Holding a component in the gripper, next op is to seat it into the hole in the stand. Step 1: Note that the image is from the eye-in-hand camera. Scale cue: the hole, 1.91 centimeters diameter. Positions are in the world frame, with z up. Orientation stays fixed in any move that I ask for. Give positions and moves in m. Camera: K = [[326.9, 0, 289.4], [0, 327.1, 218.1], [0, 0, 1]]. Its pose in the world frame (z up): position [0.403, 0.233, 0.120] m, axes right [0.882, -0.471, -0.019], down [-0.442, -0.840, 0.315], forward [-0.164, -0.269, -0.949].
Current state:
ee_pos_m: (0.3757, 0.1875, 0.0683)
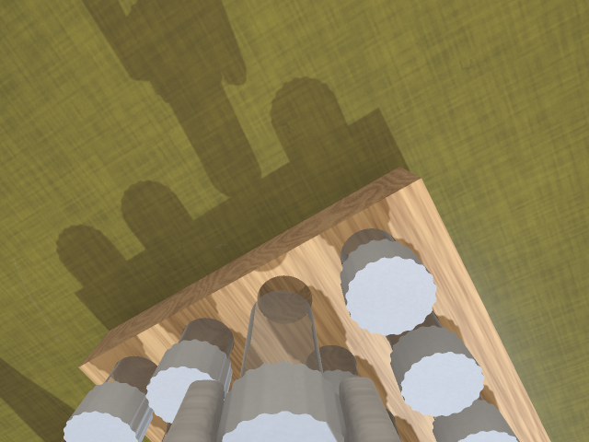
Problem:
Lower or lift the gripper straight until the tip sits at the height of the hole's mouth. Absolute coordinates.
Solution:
(0.3757, 0.1875, 0.0525)
